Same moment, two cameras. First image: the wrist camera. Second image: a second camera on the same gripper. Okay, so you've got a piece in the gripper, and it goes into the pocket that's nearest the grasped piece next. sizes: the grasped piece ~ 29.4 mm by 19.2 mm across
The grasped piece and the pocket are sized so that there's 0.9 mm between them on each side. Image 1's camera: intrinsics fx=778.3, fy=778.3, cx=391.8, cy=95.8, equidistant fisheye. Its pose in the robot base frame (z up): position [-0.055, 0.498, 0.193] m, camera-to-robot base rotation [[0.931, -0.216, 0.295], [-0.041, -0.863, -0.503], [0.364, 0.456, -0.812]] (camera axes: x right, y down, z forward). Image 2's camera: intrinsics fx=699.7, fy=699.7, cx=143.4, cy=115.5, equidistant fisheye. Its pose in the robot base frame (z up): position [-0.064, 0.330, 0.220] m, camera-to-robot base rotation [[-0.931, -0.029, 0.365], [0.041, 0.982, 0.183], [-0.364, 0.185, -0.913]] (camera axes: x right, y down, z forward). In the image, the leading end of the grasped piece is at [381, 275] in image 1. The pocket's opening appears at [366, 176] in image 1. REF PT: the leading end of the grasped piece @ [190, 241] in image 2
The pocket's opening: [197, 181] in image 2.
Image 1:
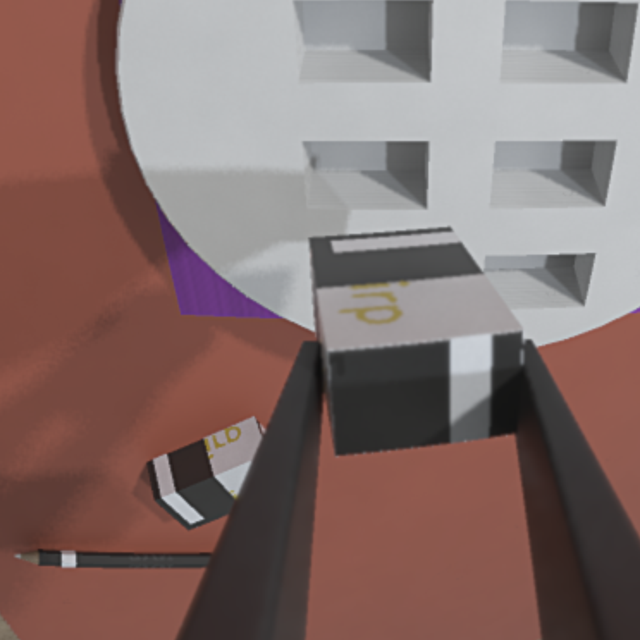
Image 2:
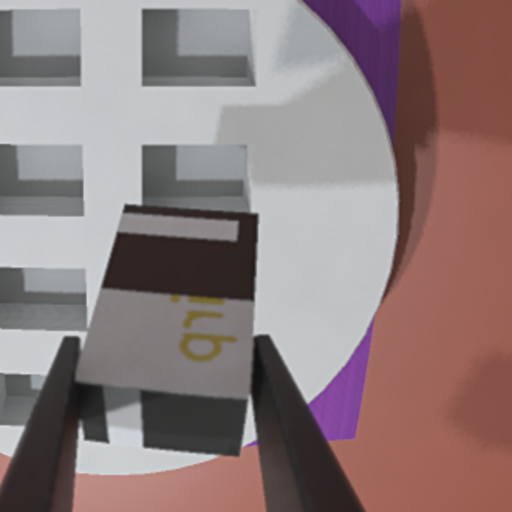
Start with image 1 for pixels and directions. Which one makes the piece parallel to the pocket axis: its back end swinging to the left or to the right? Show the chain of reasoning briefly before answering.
Tip at [381, 275]
30 mm back along its center line: [406, 340]
If it were straight, that would be at [379, 386]
The difference has a component of 24.4 px to the right
At about 5.7 px/mm, that's 24.4 / 5.7 = 4.3 mm
Its back end leans asin(4.3 / 30) = 8° that way, so its tip points to the left
Answer: Left
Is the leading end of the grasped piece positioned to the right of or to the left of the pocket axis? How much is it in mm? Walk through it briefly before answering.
Tip at [381, 275], pocket at [366, 176]
Gap along the axis ≈ 39.1 mm
Pushed straight in, it lands at [383, 168]
Its miss has a component of 16.9 px to the right
Scale that way ≈ 4.01 px/mm
Offset = 16.9 / 4.01 = 4.2 mm
Answer: Right, 4.2 mm
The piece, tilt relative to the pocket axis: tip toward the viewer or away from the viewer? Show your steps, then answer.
Tip at [381, 275]
30 mm back along its center line: [406, 340]
If it were straight, that would be at [379, 386]
The difference has a component of 37.7 px toward the viewer
At about 3.68 px/mm, that's 37.7 / 3.68 = 10.2 mm
Its back end leans asin(10.2 / 30) = 20° that way, so its tip points away from the viewer
Answer: Away
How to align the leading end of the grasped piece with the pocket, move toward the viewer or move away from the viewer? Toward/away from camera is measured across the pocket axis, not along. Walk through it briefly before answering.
Image 1: tip at [381, 275], pocket at [366, 176]
Image 2: tip at [190, 241], pocket at [197, 181]
Let g be the gap along the axis, d the offset away from image 1's camera, and s the offset to the right in image 1
s ≈ 4.2 mm
In image 1 it looks 20.4 mm out along the axis: 0.58 g + 0.82 d - 0.02 s = 20.4
In image 2 it looks 12.8 mm out along the axis: 0.3 g - 0.91 d - 0.28 s = 12.8
Solving: g = 38.9 mm, d = -2.5 mm
Answer: Away
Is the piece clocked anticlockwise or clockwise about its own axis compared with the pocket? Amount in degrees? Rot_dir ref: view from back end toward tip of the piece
0 degrees
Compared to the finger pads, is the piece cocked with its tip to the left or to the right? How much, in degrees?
Left, 9 degrees
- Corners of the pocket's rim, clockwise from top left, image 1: [301, 141], [429, 141], [427, 209], [306, 209]
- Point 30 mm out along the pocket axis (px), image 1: [362, 255]
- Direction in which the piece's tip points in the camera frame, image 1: [-0.16, -0.16, 0.97]
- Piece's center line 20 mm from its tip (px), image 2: [180, 305]
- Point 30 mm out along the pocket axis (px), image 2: [206, 217]
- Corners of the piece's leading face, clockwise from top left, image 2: [124, 203], [259, 212], [253, 276], [128, 266]
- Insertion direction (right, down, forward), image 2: [0.00, -0.20, 0.98]
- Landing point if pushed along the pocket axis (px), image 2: [181, 189]
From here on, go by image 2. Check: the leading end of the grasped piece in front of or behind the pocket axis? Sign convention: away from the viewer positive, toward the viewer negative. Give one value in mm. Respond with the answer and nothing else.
1.4
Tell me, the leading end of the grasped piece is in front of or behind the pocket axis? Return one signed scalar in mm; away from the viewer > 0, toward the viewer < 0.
1.4
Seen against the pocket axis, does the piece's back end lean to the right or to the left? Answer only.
Left
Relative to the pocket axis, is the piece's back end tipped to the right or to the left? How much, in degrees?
Left, 13 degrees
